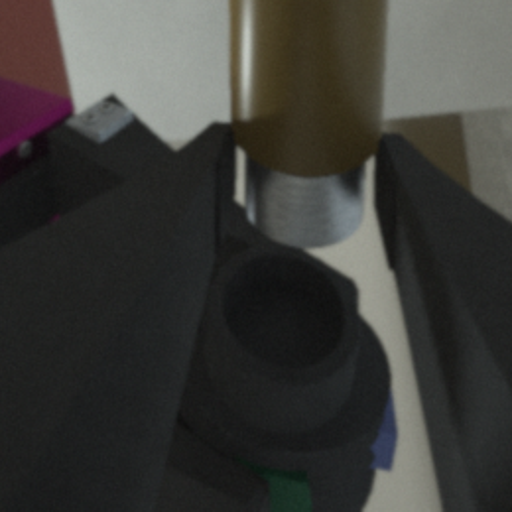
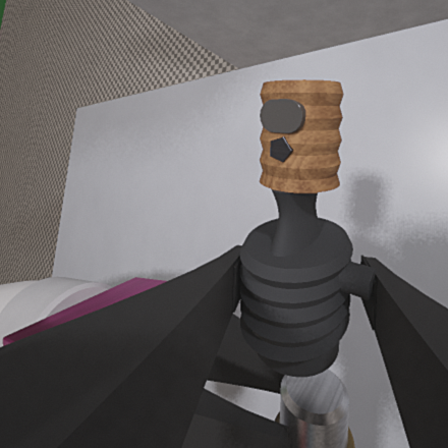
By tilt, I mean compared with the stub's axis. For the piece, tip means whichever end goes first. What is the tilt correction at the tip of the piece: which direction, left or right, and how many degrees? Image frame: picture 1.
Left, 5°
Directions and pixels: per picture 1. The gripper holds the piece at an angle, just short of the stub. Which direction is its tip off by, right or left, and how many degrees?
Right, 5 degrees
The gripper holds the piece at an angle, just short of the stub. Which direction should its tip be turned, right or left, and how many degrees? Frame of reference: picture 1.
Left, 5 degrees
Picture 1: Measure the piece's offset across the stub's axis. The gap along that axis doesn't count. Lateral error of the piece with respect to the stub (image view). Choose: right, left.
Left
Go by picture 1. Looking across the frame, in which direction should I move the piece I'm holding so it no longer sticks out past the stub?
To the right.
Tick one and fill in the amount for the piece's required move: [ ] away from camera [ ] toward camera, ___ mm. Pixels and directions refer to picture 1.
Away from camera, 6.6 mm
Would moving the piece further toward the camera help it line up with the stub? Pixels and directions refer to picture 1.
No
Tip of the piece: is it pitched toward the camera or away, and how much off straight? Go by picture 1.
Toward, 2°
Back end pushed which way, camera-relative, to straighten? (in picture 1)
Toward the camera.
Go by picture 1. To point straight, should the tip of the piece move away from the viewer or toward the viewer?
away
